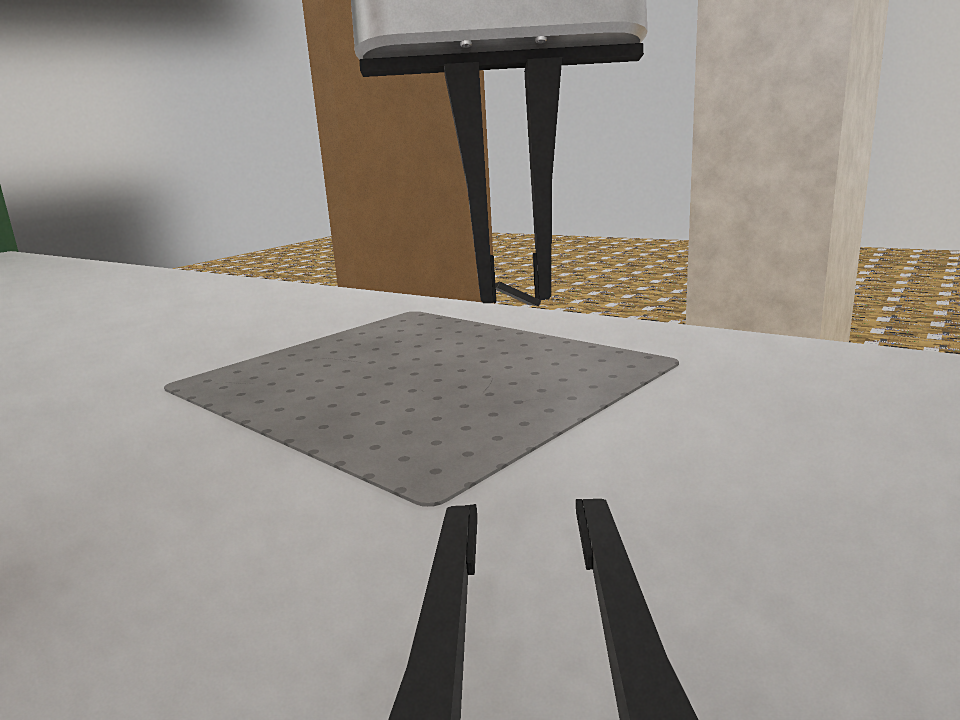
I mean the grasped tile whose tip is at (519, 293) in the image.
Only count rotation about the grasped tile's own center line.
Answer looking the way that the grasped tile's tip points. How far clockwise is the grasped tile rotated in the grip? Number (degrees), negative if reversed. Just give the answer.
-28
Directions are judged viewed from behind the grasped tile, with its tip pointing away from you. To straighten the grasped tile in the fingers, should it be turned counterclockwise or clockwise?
Clockwise
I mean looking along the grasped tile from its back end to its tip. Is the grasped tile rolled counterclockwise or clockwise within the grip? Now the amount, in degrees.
28° counterclockwise
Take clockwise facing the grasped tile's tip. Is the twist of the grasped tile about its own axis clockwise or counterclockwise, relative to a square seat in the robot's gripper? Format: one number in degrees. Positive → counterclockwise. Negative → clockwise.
-28
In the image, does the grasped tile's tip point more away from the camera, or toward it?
Toward
